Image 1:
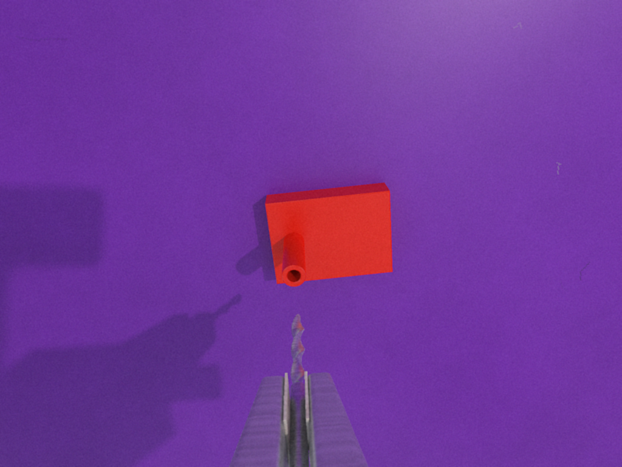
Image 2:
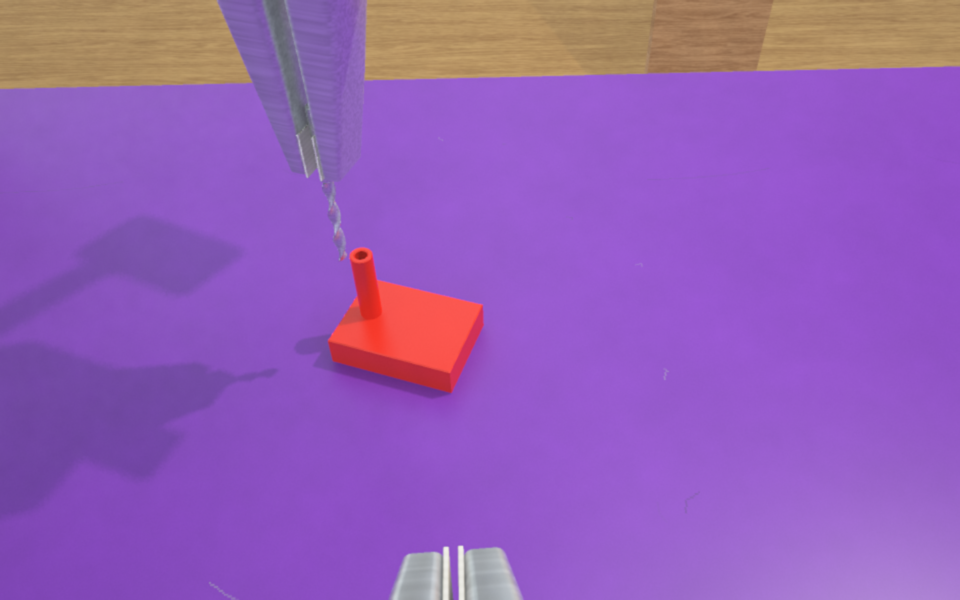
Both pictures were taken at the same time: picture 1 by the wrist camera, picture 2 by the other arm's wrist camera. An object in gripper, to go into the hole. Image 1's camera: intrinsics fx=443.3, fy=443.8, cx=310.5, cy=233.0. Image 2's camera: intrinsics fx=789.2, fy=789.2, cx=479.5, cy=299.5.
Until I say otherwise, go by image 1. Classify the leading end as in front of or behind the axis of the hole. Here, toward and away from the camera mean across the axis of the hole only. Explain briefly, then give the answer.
Image 1: leading end at (297, 319), hole at (293, 276)
Image 2: leading end at (342, 257), hole at (360, 254)
Let g be the gap along the axis, d the offset away from image 1's camera, and s the offset to the right in image 1
s ≈ 1.4 mm
In image 1 it looks 16.5 mm out along the axis: 0.47 g + 0.88 d - 0.01 s = 16.5
In image 2 it looks 0.1 mm out along the axis: 0.75 g - 0.52 d - 0.41 s = 0.1
Solving: g = 10.2 mm, d = 13.3 mm
Answer: Behind
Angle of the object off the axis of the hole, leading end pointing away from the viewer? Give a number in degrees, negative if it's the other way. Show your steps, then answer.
If it were straight, the object would be seen about 33° from end-on
It's seen about 33° from end-on
Its back end leans 33 - 33 = 0°
Answer: 0
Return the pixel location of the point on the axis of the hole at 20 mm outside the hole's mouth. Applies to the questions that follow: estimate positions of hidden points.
(293, 303)
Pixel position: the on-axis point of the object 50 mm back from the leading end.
(298, 417)
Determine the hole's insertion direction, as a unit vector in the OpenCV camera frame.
[-0.03, -0.38, 0.92]
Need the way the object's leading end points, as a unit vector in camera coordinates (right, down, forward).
[-0.03, -0.37, 0.93]
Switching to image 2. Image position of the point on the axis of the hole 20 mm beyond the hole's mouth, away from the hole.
(354, 217)
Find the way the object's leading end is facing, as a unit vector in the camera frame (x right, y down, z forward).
[0.03, 0.70, 0.71]
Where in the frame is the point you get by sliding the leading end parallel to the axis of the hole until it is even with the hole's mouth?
(346, 275)
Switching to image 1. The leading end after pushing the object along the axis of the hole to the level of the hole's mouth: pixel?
(297, 305)
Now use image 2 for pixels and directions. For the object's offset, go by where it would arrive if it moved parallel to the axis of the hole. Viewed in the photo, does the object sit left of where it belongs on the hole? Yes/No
Yes
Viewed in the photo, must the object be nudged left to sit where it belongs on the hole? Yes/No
No
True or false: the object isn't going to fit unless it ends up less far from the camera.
False
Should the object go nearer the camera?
No
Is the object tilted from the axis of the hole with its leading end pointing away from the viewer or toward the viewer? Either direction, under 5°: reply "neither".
neither
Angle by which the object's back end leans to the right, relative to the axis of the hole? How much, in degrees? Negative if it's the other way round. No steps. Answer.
0
